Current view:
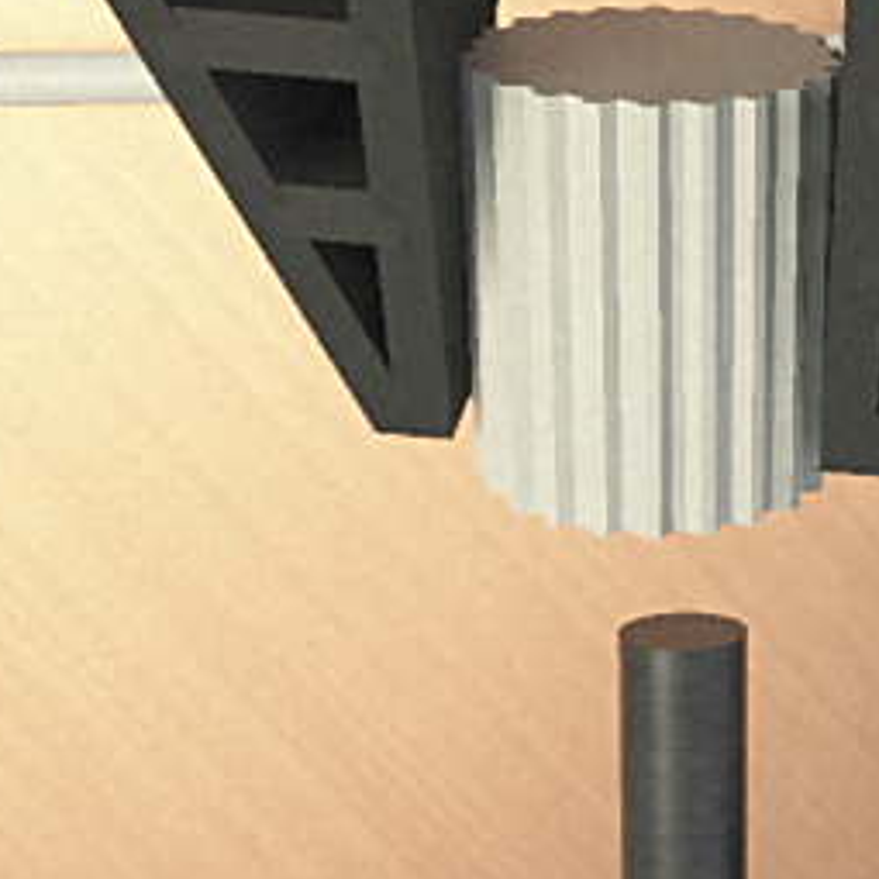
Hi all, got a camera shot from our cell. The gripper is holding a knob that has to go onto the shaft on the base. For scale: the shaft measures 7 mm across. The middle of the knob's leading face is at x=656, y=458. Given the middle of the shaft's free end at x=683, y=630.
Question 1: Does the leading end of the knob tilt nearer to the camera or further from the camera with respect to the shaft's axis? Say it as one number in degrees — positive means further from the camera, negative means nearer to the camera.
12

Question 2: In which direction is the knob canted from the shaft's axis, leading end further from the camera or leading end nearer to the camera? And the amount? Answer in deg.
further, 12°

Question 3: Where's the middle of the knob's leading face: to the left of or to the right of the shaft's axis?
left

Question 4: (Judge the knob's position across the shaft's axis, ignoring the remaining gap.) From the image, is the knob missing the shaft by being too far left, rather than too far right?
Yes

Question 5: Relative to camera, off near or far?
Near

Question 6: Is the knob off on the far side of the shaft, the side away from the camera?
No
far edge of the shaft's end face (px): x=682, y=612
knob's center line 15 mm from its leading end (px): x=654, y=157
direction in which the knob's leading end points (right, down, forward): [-0.05, 0.92, 0.39]
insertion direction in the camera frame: [-0.02, 0.98, 0.19]
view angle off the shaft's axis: 73°
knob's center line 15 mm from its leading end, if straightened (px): x=654, y=143
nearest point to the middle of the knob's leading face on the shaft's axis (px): x=681, y=406
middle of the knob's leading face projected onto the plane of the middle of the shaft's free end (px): x=658, y=705
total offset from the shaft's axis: 12.3 mm
